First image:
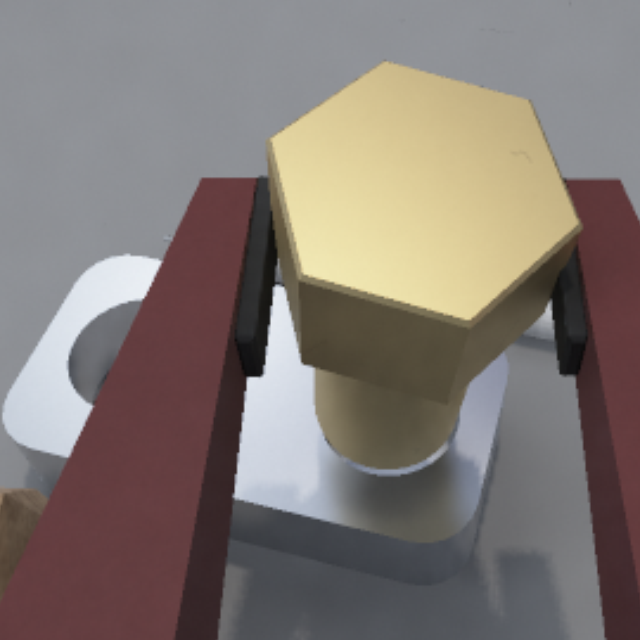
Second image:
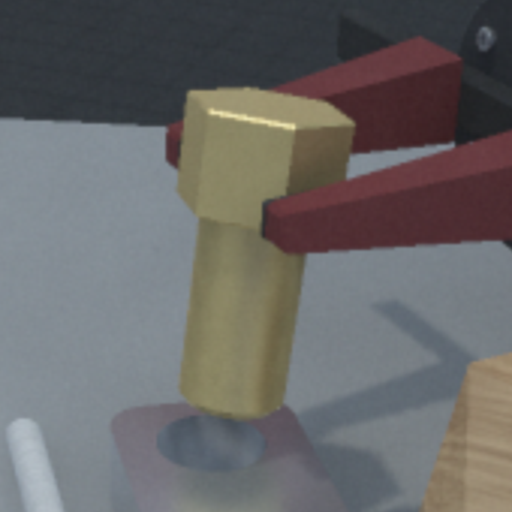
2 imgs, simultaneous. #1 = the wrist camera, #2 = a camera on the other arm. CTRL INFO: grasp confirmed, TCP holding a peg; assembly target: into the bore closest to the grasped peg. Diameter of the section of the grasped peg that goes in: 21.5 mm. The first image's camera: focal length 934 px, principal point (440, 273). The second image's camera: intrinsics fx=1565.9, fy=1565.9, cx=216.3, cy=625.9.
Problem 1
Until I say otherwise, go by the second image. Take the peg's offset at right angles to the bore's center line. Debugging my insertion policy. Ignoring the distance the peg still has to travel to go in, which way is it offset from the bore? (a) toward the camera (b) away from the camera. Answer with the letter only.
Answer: b
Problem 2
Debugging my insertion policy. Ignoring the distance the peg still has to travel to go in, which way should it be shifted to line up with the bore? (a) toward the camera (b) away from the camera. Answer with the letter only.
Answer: a
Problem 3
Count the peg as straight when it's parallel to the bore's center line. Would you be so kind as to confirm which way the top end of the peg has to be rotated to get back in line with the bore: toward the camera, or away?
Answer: Toward
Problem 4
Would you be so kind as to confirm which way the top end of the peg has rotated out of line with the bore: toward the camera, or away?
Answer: Away
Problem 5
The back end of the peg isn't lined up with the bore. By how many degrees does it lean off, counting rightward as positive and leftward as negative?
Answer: +4.7°
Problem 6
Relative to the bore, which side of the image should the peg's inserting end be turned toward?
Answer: Right
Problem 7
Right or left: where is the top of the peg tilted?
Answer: right
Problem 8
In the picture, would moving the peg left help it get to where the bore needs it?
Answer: Yes
